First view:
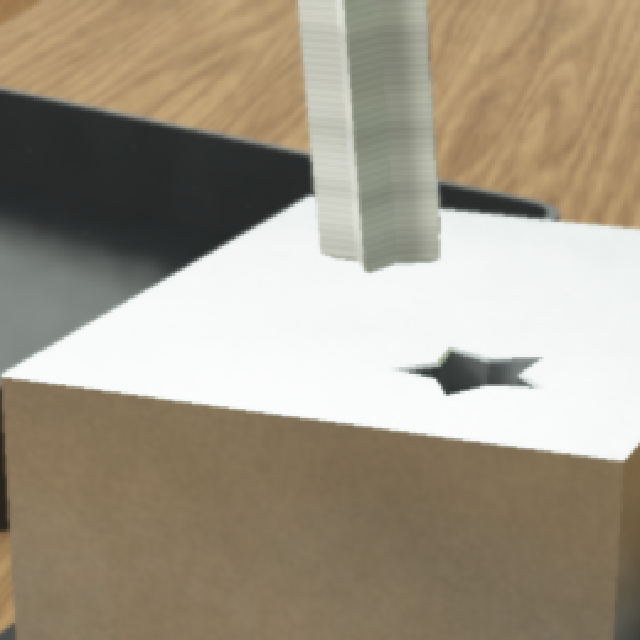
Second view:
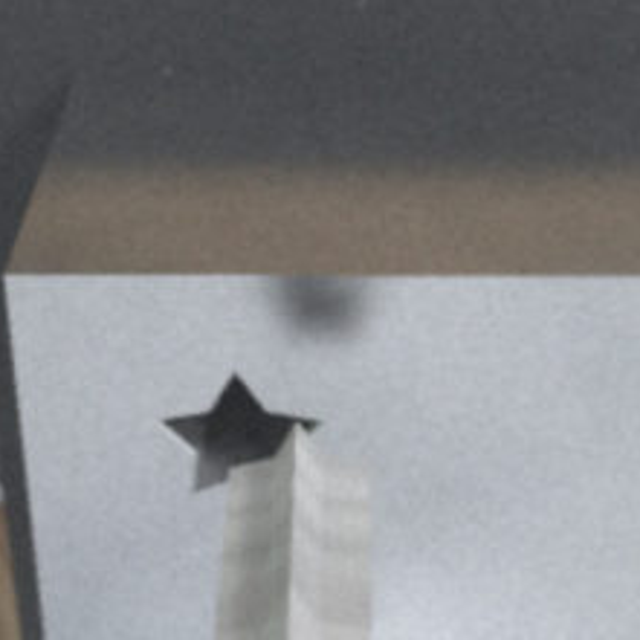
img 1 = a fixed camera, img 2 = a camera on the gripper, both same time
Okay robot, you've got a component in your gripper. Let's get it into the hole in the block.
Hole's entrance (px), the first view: (474, 371)
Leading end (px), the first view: (387, 255)
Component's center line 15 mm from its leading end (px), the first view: (375, 89)
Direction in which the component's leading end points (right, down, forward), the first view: [0.07, 0.88, 0.46]
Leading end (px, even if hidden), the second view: (300, 479)
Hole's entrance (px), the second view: (239, 443)
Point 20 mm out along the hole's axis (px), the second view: (214, 608)
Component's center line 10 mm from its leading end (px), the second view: (298, 556)
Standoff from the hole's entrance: 11.8 mm
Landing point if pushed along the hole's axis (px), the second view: (310, 389)
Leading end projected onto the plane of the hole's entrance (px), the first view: (385, 381)
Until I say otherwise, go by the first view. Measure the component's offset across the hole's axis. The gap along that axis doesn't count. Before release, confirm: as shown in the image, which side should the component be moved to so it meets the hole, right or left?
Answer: Right
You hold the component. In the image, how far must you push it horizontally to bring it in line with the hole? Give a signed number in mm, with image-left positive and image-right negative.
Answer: -8.1 mm
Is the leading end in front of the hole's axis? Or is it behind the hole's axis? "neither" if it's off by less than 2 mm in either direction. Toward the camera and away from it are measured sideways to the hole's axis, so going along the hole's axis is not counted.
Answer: In front
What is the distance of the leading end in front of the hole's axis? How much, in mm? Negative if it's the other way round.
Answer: 3.5
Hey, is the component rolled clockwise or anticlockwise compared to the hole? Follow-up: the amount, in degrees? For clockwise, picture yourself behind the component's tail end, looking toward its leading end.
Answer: 2° anticlockwise
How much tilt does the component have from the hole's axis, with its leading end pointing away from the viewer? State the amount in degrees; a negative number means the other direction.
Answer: 4
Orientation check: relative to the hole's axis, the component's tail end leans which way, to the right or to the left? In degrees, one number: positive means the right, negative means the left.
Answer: -5
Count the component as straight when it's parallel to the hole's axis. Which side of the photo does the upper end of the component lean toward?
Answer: The left.
